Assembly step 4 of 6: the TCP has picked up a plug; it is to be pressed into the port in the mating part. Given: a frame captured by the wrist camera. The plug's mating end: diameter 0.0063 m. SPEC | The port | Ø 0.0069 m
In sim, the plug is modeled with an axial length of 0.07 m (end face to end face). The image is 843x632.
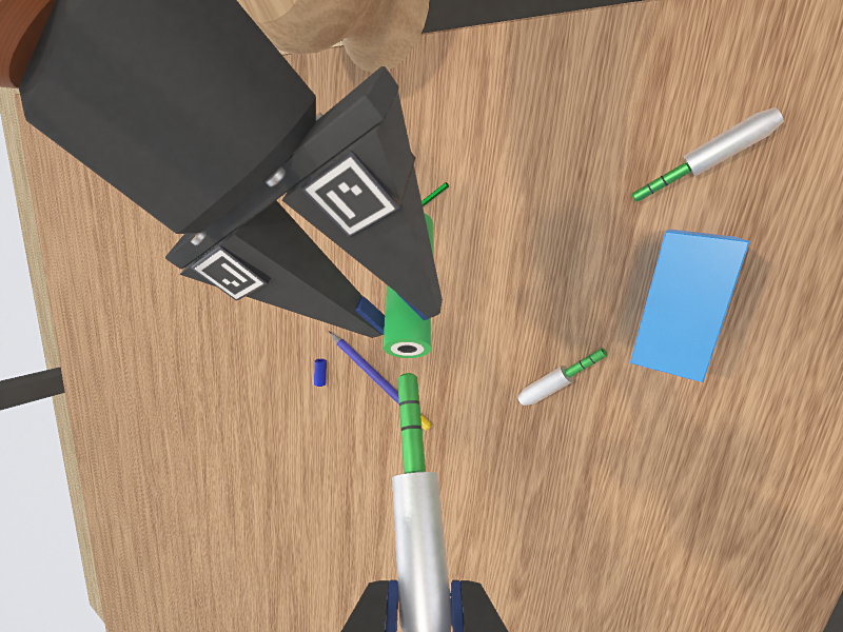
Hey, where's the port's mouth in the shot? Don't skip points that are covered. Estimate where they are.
x=407, y=349
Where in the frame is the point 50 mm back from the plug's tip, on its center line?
x=421, y=557
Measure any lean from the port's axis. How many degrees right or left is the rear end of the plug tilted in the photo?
5° right.
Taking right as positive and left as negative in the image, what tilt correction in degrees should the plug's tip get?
5°
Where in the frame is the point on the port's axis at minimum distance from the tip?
x=406, y=381
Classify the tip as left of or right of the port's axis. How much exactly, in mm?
0 mm
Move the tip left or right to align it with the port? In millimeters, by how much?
0 mm
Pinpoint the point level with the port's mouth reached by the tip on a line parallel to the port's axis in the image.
x=408, y=341
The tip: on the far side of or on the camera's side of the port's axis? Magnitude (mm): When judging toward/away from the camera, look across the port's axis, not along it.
camera's side, 6 mm
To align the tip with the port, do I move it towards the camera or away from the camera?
away
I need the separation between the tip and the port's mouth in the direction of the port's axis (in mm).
12 mm
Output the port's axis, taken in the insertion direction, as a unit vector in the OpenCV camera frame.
[0.00, -0.88, 0.48]
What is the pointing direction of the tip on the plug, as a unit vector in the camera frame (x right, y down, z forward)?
[-0.09, -0.88, 0.47]
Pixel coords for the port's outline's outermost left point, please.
x=397, y=348
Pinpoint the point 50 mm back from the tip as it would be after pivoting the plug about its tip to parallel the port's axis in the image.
x=403, y=558
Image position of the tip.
x=407, y=375
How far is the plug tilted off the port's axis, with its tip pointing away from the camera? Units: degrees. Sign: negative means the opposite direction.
0
